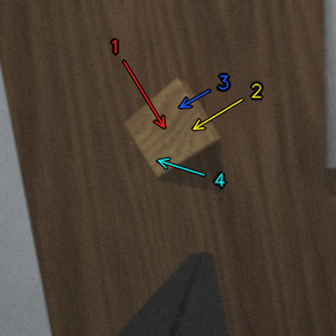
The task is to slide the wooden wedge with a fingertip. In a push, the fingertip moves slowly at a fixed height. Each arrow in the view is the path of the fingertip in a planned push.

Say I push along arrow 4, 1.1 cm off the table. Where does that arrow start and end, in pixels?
From (204, 175) to (158, 160)

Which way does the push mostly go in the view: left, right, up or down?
left

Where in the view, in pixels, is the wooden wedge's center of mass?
(178, 125)

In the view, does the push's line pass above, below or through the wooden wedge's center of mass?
Below it

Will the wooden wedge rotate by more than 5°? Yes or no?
Yes
